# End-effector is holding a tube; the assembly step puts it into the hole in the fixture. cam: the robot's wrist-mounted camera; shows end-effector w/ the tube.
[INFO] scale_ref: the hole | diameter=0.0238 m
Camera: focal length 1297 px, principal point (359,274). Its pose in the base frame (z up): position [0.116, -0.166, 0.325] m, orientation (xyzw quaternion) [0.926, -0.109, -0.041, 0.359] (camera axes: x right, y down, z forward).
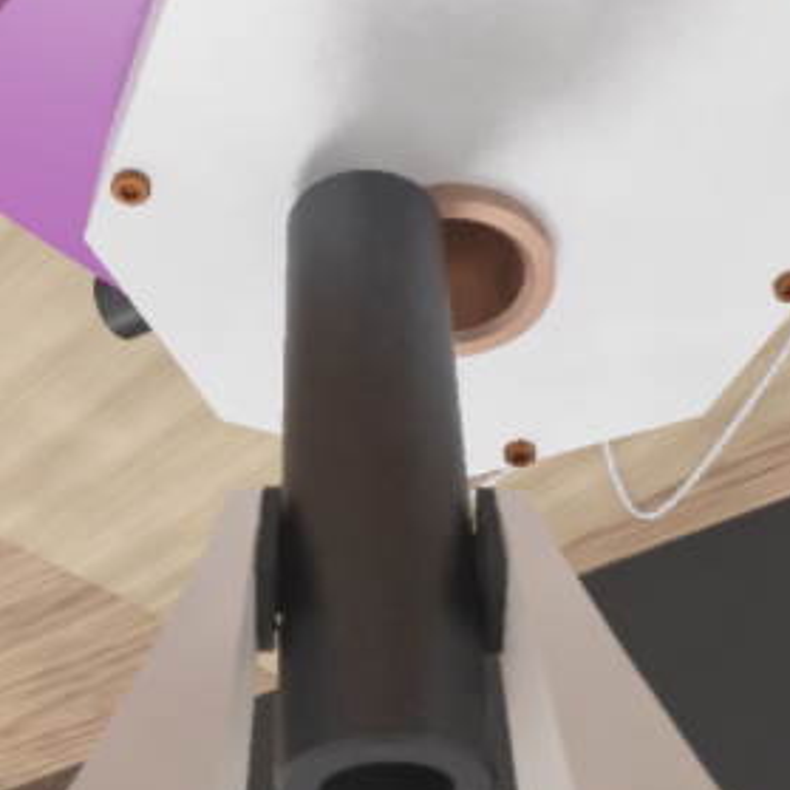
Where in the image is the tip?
(364,228)
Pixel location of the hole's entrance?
(448,284)
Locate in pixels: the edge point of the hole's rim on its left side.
(371,287)
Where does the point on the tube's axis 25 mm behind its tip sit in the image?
(369,358)
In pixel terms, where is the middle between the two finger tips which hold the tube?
(377,527)
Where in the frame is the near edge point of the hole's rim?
(448,225)
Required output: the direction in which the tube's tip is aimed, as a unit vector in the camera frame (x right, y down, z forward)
[-0.03, -0.71, 0.70]
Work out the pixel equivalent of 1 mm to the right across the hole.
6.5
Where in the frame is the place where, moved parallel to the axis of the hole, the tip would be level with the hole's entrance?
(364,220)
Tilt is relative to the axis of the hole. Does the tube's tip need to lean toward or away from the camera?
It needs to lean away from the camera.
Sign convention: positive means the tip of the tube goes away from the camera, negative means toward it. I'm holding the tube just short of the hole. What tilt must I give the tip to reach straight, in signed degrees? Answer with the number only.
3
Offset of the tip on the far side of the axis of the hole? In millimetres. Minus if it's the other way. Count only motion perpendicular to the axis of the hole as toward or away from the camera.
-13.4
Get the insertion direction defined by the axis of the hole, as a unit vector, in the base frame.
[0.00, 0.00, -1.00]
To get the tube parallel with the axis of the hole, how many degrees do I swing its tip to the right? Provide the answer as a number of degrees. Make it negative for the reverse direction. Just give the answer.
1
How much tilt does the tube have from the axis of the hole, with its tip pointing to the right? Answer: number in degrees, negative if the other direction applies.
-1
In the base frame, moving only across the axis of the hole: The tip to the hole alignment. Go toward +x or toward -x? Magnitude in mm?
9.8 mm +x
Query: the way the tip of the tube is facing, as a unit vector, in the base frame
[-0.01, 0.06, -1.00]
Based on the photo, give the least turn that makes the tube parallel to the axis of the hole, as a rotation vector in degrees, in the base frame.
[-3, -1, 0]
